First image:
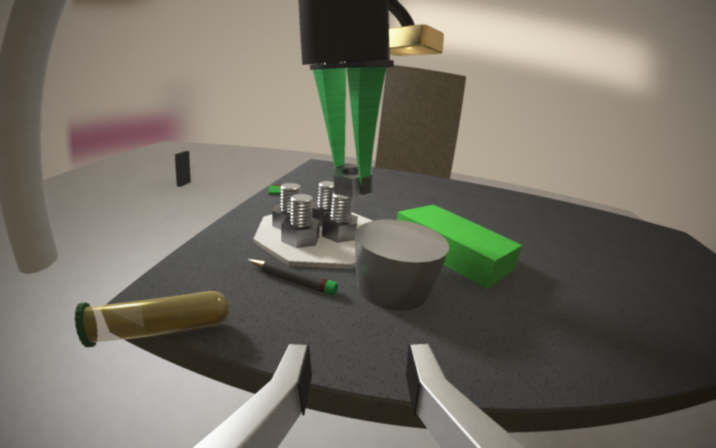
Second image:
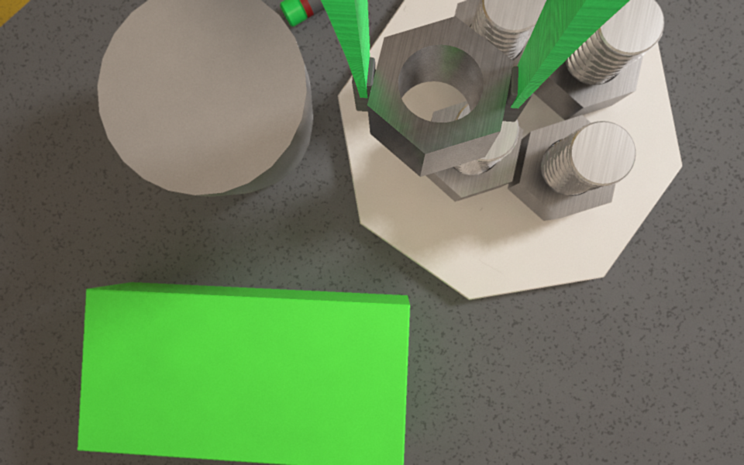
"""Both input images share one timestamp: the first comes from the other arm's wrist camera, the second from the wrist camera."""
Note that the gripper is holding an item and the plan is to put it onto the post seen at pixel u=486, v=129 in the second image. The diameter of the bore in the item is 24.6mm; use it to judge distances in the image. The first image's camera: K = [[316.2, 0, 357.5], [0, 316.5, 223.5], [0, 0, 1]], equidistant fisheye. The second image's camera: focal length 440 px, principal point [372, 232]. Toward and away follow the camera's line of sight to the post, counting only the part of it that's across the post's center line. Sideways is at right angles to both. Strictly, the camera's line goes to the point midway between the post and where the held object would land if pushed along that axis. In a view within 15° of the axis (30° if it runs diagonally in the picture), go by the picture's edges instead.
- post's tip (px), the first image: [342, 194]
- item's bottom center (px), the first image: [354, 189]
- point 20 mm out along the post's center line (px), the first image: [344, 176]
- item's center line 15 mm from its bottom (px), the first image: [353, 176]
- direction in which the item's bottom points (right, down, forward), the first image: [0.04, 0.88, 0.48]
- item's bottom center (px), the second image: [433, 115]
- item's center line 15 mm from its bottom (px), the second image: [438, 92]
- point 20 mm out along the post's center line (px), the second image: [500, 112]
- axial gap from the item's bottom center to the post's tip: 11.8 mm
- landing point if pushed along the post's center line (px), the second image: [430, 124]
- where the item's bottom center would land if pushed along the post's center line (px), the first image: [352, 200]
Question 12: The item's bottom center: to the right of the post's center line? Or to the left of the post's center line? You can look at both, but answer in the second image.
left
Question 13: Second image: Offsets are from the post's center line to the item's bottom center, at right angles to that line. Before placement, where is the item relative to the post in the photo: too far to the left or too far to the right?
It's too far to the left.
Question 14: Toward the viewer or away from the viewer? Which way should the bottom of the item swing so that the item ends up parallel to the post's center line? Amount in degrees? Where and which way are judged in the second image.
9.1 degrees away
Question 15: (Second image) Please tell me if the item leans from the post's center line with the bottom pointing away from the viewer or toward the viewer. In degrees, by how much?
9.1 degrees toward
